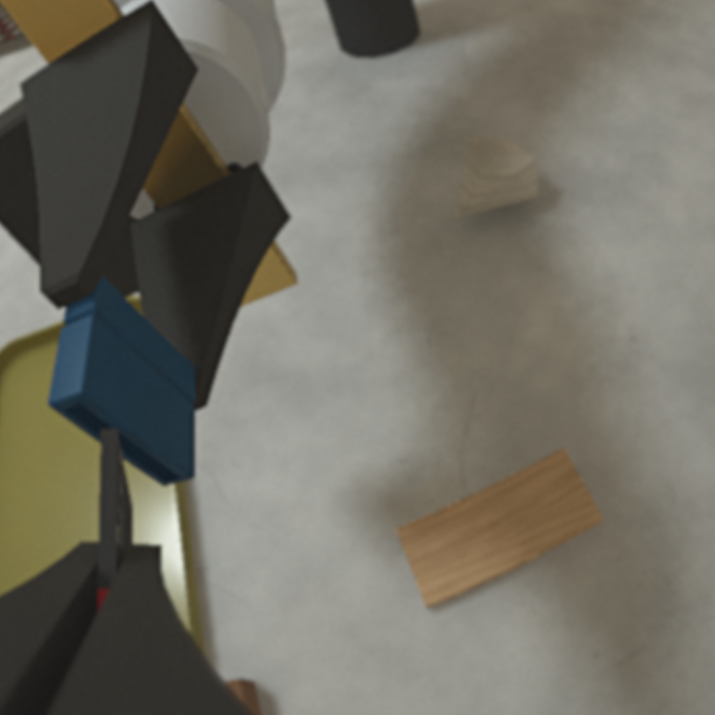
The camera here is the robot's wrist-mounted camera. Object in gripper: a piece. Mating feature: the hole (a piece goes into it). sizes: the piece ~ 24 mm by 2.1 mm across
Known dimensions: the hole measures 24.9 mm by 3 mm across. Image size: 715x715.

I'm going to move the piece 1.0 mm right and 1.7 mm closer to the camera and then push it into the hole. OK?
No. Swing the piece's back end 3.3 degrees left, pivoting on its leading end. Roll it 31.6 degrees counterclockwise, as seen from its back end. Then make that move, and slide it straight in.
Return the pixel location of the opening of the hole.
(127, 447)
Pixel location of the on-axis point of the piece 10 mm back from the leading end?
(118, 533)
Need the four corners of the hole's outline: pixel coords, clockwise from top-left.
(63, 409), (80, 403), (181, 477), (165, 481)
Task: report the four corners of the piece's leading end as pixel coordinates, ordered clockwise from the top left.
(101, 428), (117, 427), (132, 503), (119, 503)
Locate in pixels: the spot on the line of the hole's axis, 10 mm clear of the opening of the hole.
(123, 508)
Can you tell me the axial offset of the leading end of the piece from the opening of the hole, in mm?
3.1 mm
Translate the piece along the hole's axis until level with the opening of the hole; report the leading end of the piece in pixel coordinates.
(119, 452)
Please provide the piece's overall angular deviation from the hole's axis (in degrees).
3.3 degrees
